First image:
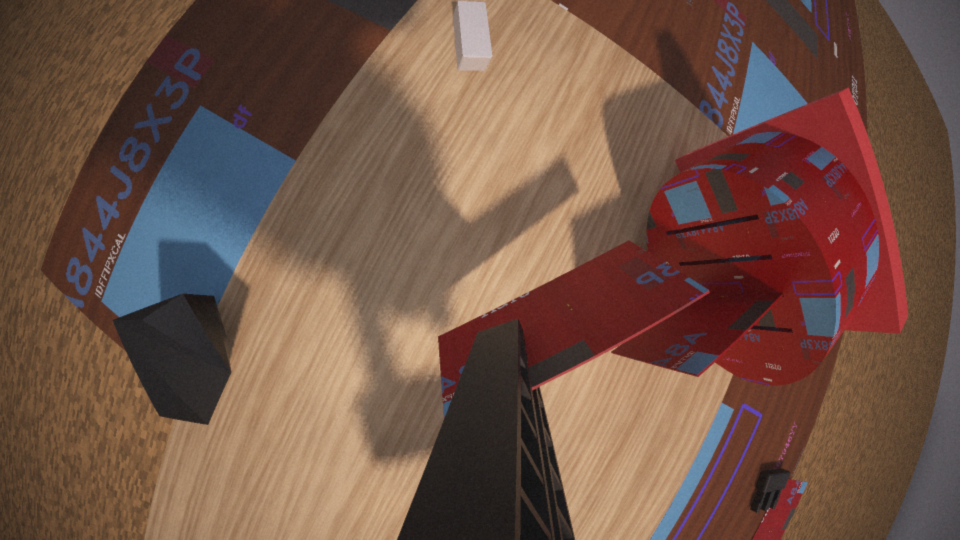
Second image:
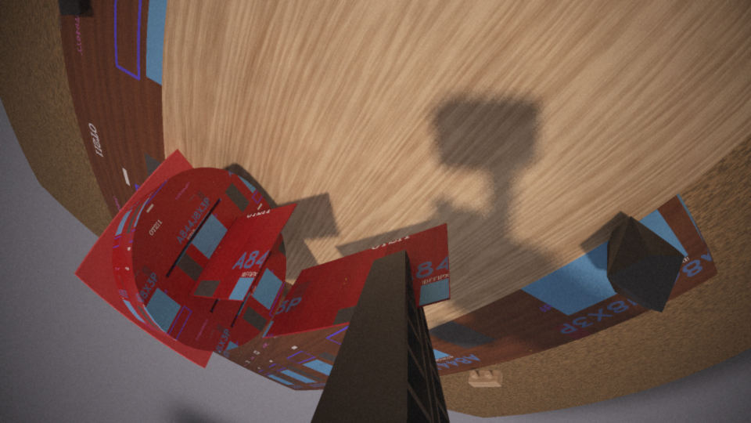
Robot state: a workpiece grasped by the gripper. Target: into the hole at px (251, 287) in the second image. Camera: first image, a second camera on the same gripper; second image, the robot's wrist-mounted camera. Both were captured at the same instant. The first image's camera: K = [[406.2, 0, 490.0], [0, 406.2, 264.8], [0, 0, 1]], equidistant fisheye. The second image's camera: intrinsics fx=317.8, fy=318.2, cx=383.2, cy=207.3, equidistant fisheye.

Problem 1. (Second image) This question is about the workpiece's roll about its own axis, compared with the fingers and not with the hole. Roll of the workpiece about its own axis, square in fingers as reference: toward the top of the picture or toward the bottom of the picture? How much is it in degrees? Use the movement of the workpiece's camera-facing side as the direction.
0°

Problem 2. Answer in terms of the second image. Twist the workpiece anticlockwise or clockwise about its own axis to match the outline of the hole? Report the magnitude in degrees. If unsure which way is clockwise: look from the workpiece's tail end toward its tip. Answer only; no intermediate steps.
Anticlockwise, 17°

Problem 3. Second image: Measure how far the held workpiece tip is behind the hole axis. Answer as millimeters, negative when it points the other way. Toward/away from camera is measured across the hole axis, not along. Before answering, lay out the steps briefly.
The second image: tip at (284, 300), hole at (251, 287)
The first image: tip at (664, 262), hole at (707, 226)
Let g be the gap along the axis, d the offset away from the second image's camera, and s the offset downward in the second image
s ≈ 6.6 mm
In the second image it looks 16.7 mm out along the axis: 0.58 g + 0.81 d - 0.02 s = 16.7
In the first image it looks 1.8 mm across the axis (down is positive): -0.97 d - 0.26 s = 1.8
Solving: g = 34.1 mm, d = -3.6 mm
So: -3.6

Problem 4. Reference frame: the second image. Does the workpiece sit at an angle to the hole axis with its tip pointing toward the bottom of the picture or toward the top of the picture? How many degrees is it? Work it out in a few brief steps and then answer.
Tip at (284, 300)
50 mm back along its center line: (369, 278)
If it were straight, that would be at (364, 303)
The difference has a component of 24.9 px toward the top of the picture
At about 2.33 px/mm, that's 24.9 / 2.33 = 10.7 mm
Its tail end leans asin(10.7 / 50) = 12° that way, so its tip points toward the bottom of the picture
So: Down, 12°

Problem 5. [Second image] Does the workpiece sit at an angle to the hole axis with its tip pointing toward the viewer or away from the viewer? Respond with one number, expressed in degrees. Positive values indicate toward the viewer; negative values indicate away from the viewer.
8

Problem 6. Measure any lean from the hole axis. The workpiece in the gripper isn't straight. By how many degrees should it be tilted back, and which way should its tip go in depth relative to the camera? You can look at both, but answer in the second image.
8°, tip away from the camera
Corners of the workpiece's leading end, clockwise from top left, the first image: (630, 240), (706, 288), (707, 290), (631, 242)
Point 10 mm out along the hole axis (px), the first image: (692, 236)
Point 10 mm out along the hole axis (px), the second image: (261, 287)
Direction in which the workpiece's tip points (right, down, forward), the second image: [-0.89, 0.33, 0.30]
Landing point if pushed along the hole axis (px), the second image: (246, 298)
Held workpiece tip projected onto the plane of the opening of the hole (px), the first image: (720, 222)
